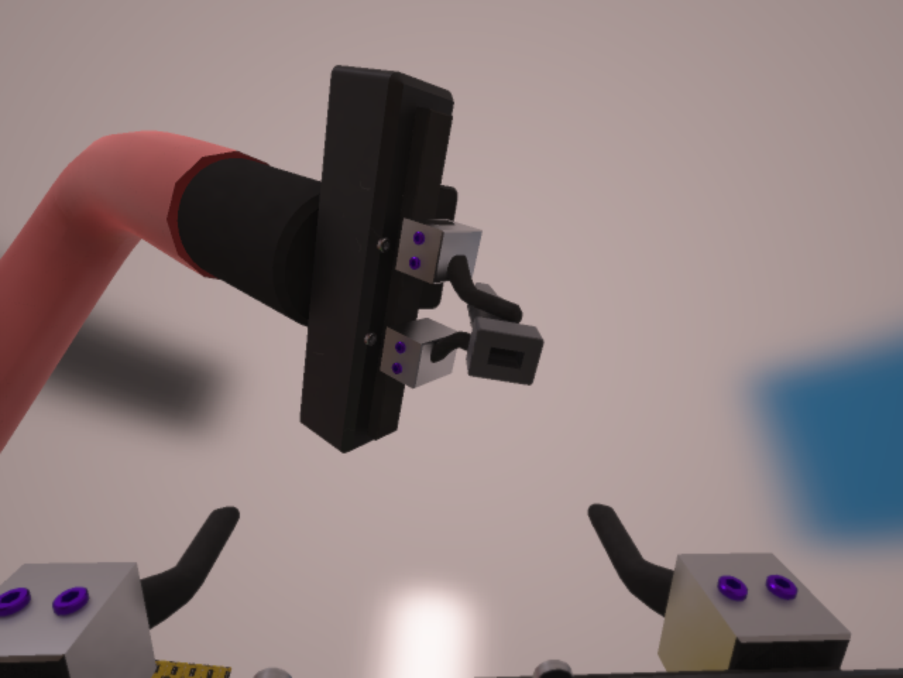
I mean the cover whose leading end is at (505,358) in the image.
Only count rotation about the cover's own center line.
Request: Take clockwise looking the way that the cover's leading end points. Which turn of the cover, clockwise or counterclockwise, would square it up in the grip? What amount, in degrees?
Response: counterclockwise, 1 deg
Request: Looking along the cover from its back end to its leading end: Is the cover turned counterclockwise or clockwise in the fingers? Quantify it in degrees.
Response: clockwise, 1 deg
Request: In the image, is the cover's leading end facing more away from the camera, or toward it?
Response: toward
